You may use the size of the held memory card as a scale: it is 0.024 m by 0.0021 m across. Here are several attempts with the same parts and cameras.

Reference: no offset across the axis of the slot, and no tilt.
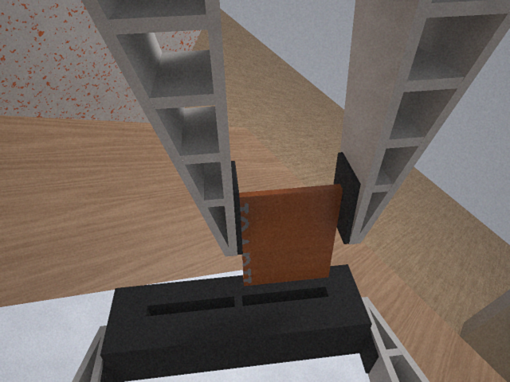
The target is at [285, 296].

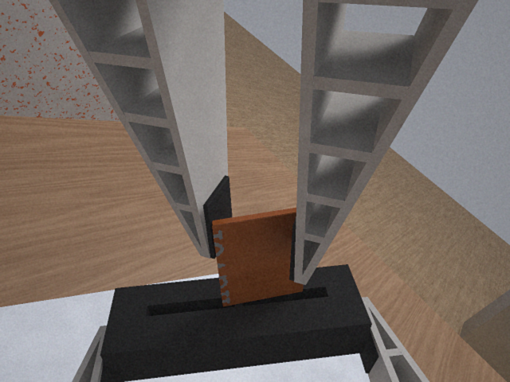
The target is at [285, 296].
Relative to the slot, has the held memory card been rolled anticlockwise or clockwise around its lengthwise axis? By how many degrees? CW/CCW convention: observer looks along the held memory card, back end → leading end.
anticlockwise, 5 deg
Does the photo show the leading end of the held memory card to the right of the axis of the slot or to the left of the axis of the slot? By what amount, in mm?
left, 7 mm
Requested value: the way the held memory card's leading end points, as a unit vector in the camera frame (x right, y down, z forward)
[0.03, 0.79, 0.61]
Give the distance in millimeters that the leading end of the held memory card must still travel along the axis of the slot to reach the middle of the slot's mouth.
0 mm

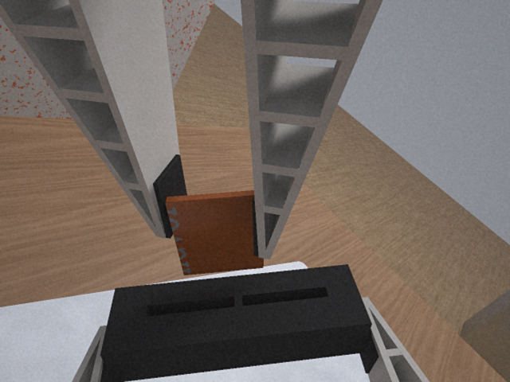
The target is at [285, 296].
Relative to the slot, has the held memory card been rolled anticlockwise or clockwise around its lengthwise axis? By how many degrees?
0 deg
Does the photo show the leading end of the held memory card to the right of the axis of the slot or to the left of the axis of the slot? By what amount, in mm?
left, 18 mm
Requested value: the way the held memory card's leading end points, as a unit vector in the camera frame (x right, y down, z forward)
[0.00, 0.71, 0.71]
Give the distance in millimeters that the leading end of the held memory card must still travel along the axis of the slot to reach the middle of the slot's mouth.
5 mm

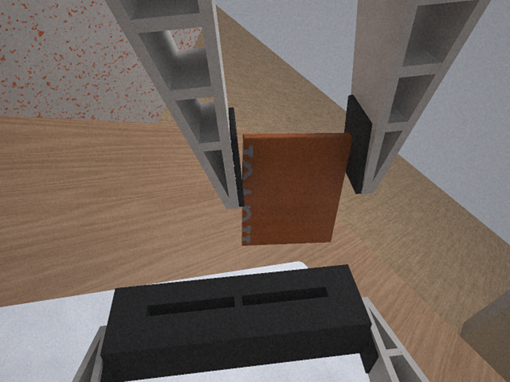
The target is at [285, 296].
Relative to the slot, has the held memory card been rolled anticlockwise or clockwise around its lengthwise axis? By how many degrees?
clockwise, 1 deg
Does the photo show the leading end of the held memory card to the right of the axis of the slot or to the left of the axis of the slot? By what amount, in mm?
0 mm
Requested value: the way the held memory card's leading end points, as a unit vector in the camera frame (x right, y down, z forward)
[-0.03, 0.81, 0.59]
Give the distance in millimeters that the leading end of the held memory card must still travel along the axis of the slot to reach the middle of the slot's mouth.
20 mm

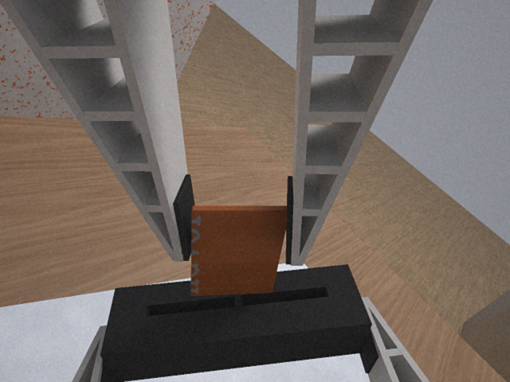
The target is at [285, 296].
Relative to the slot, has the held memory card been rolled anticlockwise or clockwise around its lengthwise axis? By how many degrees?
anticlockwise, 1 deg
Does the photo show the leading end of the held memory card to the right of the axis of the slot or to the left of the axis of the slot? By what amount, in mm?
left, 16 mm
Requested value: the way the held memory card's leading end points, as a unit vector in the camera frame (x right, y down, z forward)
[-0.11, 0.80, 0.59]
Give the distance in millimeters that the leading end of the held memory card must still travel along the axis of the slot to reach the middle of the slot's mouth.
2 mm

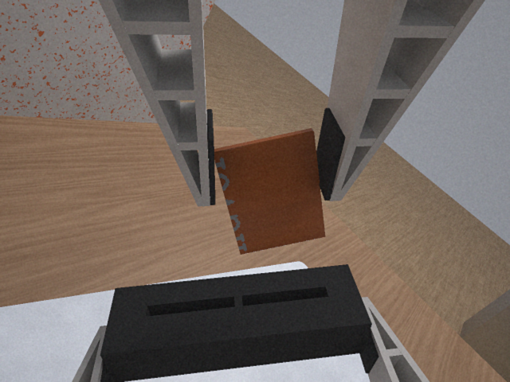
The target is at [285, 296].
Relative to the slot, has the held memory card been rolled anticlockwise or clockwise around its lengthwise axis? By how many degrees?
0 deg
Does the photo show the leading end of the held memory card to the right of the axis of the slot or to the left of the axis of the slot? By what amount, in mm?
left, 1 mm
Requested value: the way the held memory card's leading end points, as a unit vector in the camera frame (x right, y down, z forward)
[0.19, 0.83, 0.52]
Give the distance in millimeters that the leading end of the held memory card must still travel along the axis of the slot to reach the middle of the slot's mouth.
17 mm
